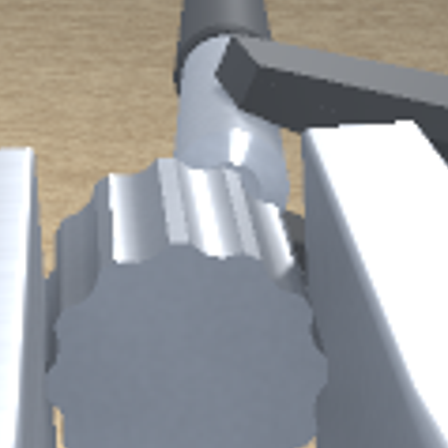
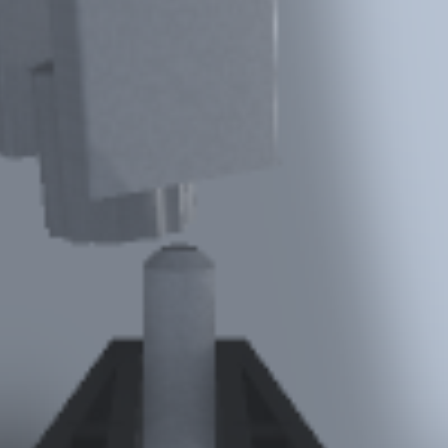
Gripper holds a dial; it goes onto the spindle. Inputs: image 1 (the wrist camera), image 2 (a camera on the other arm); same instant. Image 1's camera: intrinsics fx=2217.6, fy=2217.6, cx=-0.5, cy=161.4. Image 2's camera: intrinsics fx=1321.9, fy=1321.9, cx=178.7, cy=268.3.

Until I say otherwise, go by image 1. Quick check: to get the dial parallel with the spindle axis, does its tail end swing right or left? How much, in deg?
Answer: left, 4°
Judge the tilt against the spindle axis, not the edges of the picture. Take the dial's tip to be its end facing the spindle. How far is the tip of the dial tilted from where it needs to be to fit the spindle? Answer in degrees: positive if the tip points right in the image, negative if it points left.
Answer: -4°
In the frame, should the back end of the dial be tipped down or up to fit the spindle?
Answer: up
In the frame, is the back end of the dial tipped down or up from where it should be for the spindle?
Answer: down
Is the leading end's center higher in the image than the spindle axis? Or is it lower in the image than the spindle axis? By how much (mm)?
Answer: lower, 6 mm
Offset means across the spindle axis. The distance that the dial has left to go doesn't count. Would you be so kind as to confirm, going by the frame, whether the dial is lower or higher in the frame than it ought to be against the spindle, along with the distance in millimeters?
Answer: Lower, 6 mm
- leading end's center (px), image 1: (172,279)
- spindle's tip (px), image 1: (230,193)
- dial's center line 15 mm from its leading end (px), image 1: (183,358)
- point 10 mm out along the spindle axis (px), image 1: (231,223)
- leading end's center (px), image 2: (121,223)
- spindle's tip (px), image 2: (179,248)
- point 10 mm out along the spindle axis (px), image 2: (179,160)
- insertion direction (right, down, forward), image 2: [0.00, 0.98, 0.20]
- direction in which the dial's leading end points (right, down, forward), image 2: [0.07, 0.95, 0.30]
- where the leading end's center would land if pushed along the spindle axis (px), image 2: (121,245)
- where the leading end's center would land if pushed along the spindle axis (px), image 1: (173,270)
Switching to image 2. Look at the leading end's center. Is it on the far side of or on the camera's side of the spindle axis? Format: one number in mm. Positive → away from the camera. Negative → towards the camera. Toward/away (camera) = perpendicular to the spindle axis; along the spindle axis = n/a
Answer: 2
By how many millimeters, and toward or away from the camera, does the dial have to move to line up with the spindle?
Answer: 2 mm toward the camera.
